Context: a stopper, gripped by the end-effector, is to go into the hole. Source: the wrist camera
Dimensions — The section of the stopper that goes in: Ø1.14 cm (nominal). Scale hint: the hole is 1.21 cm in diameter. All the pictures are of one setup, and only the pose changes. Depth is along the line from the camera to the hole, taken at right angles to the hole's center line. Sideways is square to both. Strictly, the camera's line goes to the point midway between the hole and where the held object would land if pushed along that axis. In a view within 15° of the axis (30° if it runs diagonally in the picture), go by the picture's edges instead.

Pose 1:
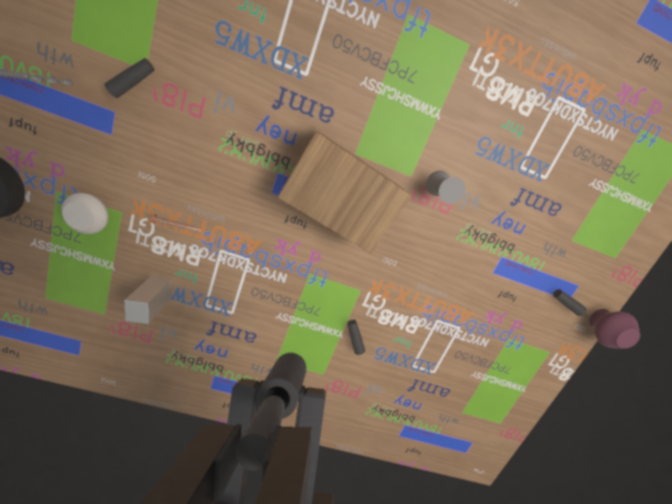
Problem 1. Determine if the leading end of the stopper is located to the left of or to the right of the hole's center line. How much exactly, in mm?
0.0 mm

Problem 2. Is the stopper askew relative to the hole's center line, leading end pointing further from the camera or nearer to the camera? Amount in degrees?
0°
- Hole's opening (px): (277, 399)
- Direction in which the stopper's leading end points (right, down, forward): [-0.02, 0.00, 1.00]

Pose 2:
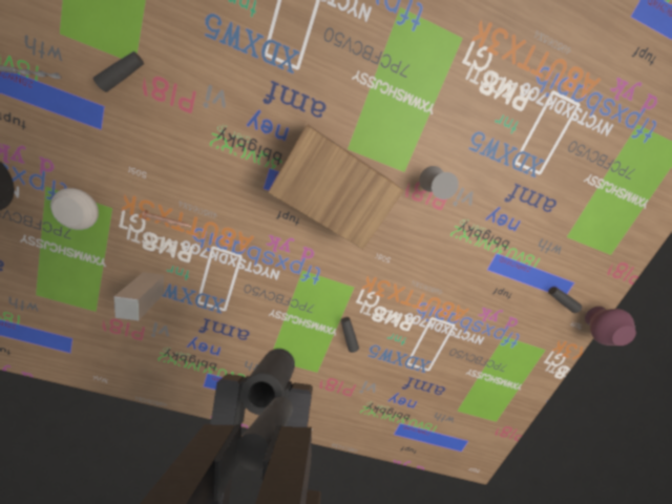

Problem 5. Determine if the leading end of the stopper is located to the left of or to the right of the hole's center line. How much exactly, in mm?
Right, 10.4 mm
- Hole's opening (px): (261, 394)
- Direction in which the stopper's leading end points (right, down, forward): [0.10, 0.01, 1.00]

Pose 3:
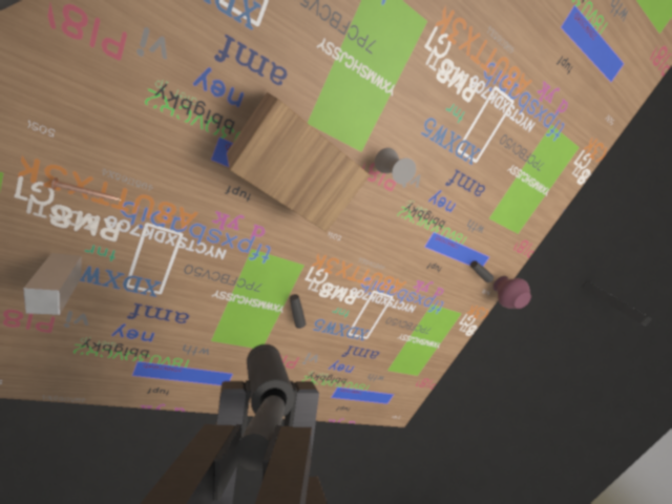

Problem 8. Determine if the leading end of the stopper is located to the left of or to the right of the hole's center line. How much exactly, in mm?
Left, 0.5 mm

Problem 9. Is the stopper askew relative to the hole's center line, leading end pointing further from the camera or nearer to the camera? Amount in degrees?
Further, 10°
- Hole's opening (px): (273, 400)
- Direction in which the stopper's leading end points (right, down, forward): [-0.02, 0.00, 1.00]

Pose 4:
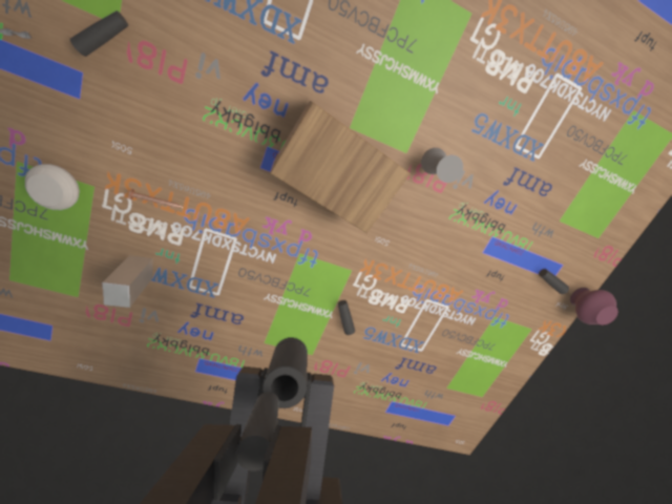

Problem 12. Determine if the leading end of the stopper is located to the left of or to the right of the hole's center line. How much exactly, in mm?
Left, 5.7 mm

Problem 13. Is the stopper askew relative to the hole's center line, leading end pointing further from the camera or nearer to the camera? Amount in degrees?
0°
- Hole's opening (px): (284, 387)
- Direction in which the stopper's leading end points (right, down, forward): [-0.09, -0.07, 0.99]
